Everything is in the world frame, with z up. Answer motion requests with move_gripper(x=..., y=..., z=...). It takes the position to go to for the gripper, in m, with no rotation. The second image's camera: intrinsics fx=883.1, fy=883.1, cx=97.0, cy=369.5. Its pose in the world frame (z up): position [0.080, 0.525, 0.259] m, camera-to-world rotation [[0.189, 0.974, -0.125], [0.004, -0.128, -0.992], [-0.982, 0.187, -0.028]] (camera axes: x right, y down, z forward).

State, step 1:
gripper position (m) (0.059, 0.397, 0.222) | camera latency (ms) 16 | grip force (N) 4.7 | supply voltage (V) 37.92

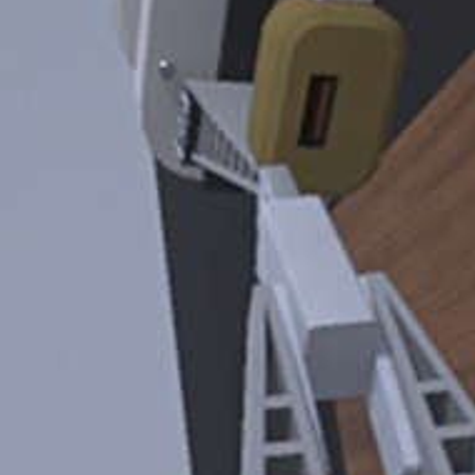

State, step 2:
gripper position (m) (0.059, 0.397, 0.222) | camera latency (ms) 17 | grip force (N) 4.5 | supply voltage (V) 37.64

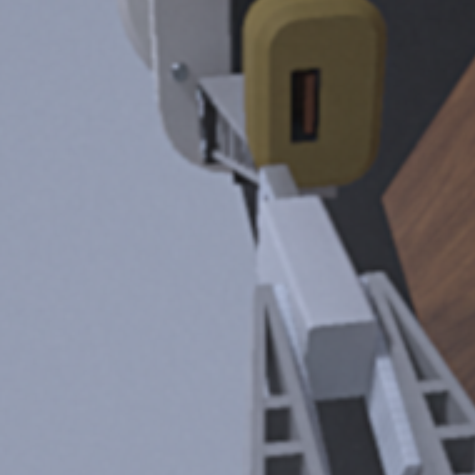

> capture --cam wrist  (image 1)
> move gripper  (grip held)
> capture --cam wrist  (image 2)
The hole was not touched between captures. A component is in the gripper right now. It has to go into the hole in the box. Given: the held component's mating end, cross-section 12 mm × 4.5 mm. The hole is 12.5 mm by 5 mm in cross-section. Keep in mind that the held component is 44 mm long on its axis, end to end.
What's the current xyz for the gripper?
(0.059, 0.397, 0.222)
